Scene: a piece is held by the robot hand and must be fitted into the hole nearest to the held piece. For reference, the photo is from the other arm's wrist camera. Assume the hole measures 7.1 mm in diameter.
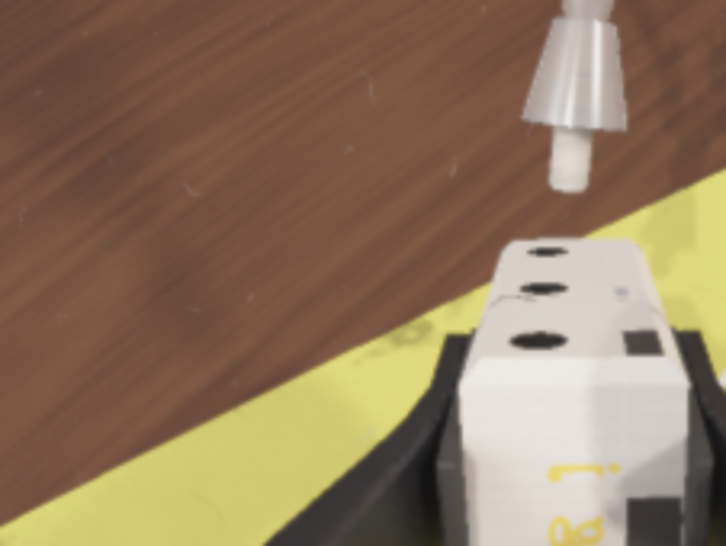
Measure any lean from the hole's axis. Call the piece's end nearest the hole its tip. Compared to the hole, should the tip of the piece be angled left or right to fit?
Right.
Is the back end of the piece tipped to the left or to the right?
right
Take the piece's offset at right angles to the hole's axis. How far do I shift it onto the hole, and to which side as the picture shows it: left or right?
3.4 mm to the left
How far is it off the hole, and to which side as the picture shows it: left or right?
3.4 mm to the right
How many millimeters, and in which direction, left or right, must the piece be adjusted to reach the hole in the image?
3.4 mm, left
